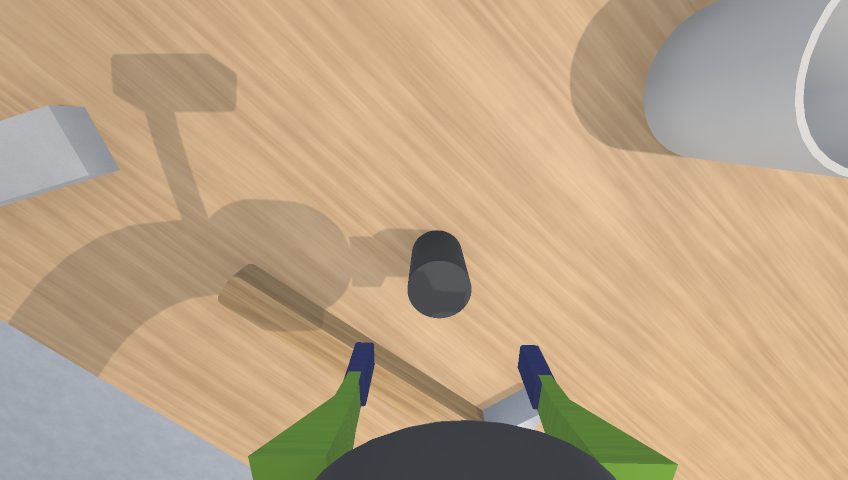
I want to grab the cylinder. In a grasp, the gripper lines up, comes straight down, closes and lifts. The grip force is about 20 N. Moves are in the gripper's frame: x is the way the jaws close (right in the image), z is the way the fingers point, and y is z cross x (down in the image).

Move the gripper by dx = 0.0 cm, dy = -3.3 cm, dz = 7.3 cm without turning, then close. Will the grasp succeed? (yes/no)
no

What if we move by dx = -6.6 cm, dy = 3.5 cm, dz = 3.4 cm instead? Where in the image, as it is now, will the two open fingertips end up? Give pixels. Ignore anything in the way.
(272, 364) and (383, 366)

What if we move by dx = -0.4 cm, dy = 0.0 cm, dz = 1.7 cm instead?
(370, 332) and (501, 334)
